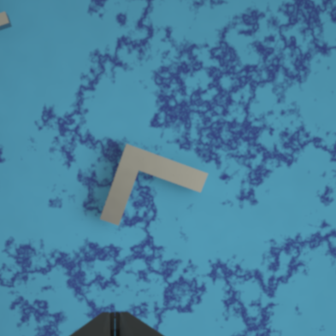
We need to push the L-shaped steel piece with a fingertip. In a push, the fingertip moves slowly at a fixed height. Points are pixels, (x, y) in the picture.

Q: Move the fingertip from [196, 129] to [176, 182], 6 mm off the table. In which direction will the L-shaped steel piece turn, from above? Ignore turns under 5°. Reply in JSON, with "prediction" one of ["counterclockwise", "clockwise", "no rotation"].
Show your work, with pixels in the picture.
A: In the picture, it goes mostly down.
The center of mass is at [145, 178].
The push's line passes right of the center of mass.
Pushing down, right of the center of mass, turns it clockwise.
Answer: {"prediction": "clockwise"}
